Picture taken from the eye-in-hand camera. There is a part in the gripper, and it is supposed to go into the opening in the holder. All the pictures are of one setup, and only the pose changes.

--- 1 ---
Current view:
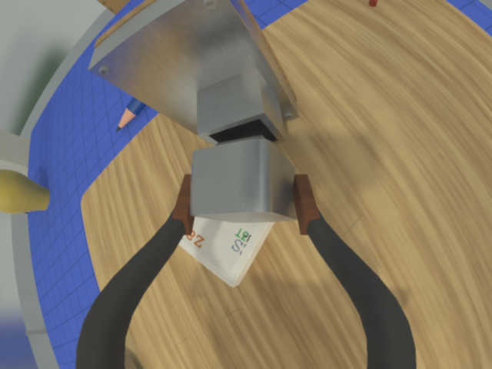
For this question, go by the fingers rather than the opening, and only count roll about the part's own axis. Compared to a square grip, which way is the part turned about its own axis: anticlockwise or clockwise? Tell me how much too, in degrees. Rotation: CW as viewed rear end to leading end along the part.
25° anticlockwise

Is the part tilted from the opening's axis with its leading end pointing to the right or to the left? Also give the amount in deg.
6° right

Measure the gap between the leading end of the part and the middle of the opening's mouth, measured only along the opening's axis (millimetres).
4

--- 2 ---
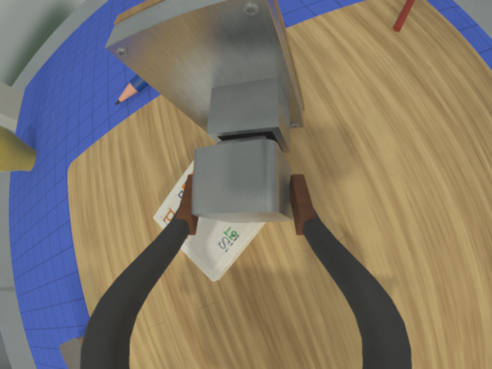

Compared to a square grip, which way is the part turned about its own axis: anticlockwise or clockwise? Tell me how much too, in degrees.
18° anticlockwise

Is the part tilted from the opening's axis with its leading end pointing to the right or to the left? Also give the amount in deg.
2° left

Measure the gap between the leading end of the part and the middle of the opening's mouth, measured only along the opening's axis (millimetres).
2

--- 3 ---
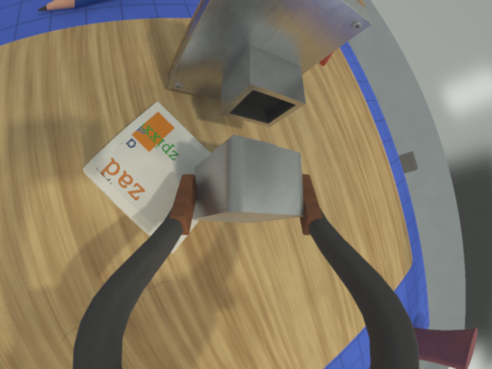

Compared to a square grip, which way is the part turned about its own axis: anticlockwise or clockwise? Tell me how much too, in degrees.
29° clockwise

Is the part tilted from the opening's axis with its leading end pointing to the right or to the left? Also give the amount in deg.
0°

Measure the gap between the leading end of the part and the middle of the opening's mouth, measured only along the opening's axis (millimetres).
21

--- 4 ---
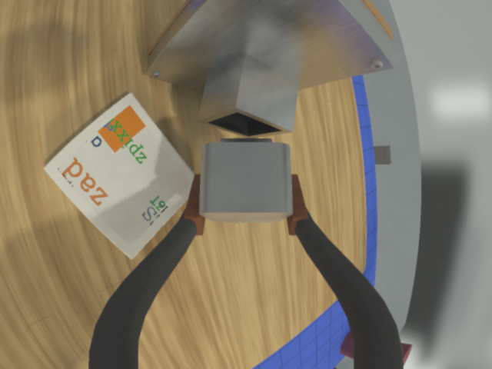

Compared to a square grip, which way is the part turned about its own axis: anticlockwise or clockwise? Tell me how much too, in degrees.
0°

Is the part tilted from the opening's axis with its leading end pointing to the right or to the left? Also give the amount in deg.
8° left

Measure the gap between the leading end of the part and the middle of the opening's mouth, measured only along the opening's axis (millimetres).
8

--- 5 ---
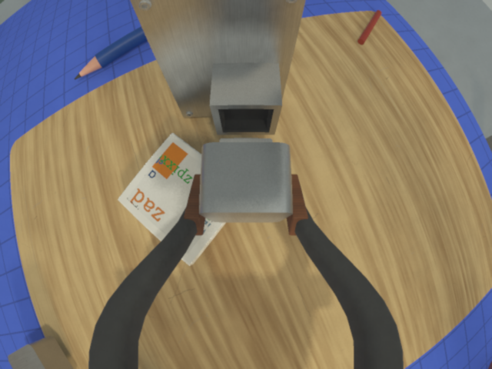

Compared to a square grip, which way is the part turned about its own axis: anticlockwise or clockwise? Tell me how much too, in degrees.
0°

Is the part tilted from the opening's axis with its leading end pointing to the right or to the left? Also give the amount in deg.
0°

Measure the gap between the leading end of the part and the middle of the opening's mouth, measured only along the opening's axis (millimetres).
13

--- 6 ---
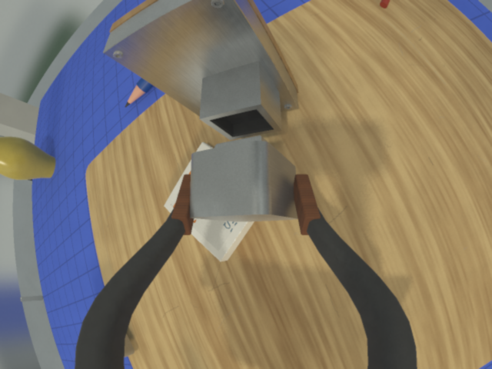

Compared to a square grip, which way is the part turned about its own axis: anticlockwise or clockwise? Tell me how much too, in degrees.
26° anticlockwise

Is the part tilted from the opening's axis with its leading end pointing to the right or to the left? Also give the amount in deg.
0°

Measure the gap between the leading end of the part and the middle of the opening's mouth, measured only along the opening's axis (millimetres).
14

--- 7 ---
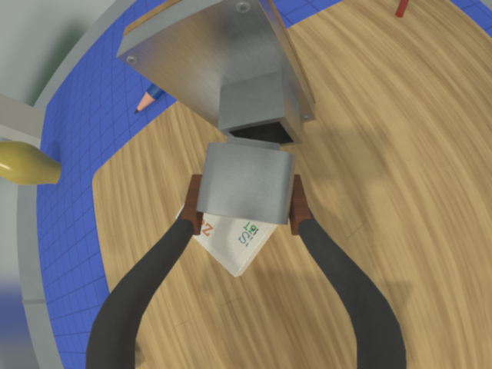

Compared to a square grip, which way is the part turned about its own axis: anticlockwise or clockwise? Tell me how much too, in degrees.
0°

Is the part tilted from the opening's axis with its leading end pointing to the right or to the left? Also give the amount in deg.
9° right

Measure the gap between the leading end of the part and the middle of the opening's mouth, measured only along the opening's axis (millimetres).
6
